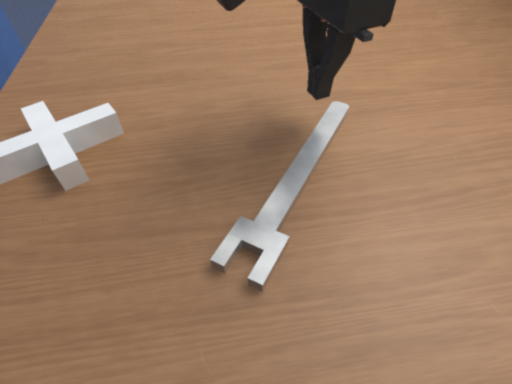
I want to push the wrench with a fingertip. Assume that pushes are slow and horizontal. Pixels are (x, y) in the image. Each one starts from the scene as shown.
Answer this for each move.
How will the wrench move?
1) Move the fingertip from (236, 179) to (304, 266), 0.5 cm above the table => It slides, and turns counterclockwise by about 25° (seen from above).
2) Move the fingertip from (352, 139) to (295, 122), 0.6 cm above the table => It slides, and turns counterclockwise by about 20° (seen from above).
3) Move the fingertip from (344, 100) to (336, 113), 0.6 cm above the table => It slides along with almost no turn.
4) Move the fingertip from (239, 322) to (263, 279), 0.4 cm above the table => It slides along with almost no turn.
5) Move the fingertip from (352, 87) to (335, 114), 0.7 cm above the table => It slides along with almost no turn.
